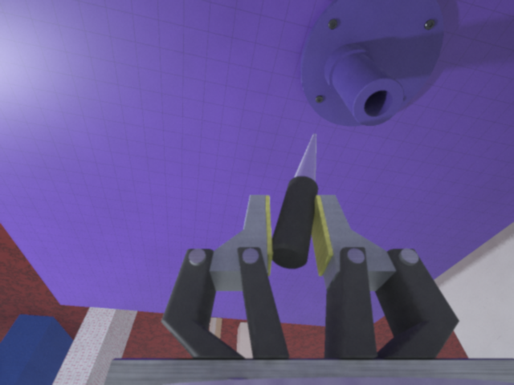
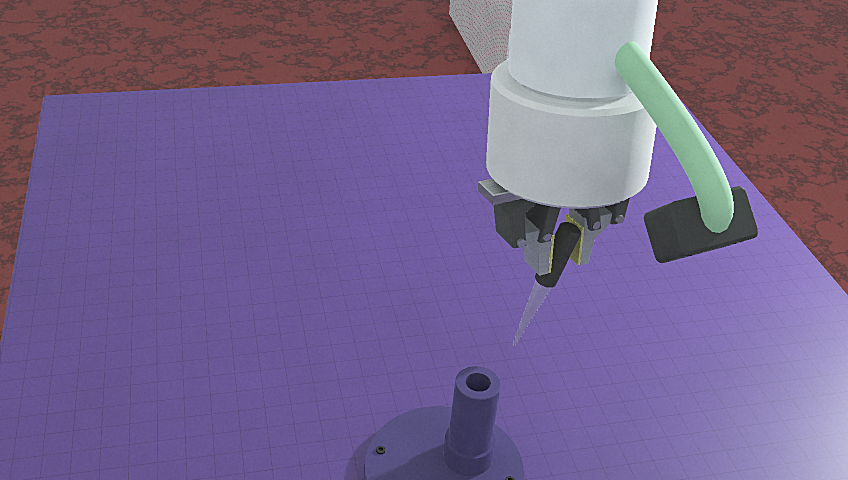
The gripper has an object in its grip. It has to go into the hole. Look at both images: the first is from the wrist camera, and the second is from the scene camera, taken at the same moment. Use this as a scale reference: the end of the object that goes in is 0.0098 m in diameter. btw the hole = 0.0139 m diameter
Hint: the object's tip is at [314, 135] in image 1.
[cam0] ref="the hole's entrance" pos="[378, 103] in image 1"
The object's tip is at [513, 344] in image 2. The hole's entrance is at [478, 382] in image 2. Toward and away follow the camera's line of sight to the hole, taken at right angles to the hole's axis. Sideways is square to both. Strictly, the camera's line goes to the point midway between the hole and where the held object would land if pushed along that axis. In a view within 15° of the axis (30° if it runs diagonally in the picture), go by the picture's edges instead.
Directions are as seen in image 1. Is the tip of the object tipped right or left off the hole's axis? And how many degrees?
right, 12°
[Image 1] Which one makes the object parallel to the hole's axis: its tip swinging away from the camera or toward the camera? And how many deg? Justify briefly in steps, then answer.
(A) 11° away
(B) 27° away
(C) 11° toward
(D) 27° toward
Tip at [314, 135]
50 mm back along its center line: [301, 193]
If it were straight, that would be at [337, 198]
The difference has a component of 17.7 px toward the camera
At about 1.89 px/mm, that's 17.7 / 1.89 = 9.4 mm
Its tail end leans asin(9.4 / 50) = 11° that way, so its tip points away from the camera
Answer: C
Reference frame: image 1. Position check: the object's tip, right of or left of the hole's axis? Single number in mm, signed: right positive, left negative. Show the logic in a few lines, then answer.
Tip at [314, 135], hole at [378, 103]
Gap along the axis ≈ 3.5 mm
Pushed straight in, it lands at [313, 131]
Its miss has a component of 69.6 px left
Scale that way ≈ 2.07 px/mm
Offset = 69.6 / 2.07 = 33.6 mm
Answer: -33.6
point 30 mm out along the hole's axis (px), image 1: [404, 132]
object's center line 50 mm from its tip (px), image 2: [547, 275]
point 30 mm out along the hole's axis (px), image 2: [483, 342]
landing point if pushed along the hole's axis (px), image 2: [513, 349]
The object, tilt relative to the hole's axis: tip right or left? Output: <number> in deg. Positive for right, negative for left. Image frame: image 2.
-14
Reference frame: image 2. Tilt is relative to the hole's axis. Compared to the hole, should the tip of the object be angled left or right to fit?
Right.
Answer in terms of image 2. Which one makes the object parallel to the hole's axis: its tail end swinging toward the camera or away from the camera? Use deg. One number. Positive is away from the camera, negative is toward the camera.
-8
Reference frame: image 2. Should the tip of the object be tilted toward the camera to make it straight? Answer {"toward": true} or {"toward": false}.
{"toward": false}
